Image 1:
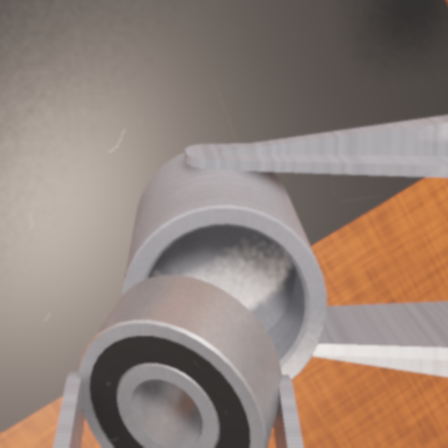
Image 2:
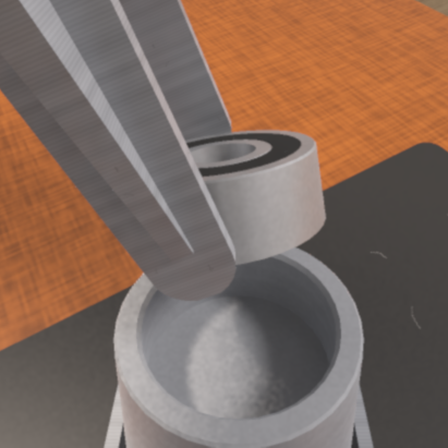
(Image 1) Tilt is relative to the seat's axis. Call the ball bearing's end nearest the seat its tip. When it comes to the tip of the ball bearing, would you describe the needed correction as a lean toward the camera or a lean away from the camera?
Away
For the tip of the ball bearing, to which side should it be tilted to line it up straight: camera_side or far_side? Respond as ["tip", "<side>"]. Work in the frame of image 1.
["tip", "far_side"]
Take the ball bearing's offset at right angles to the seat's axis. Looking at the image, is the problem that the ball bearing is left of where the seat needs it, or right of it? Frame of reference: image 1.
It's left of it.
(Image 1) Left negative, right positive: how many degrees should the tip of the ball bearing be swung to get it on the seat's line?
-20.3°
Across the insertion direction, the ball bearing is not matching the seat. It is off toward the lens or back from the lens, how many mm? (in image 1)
Back from the lens, 1 mm.
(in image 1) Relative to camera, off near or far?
Far
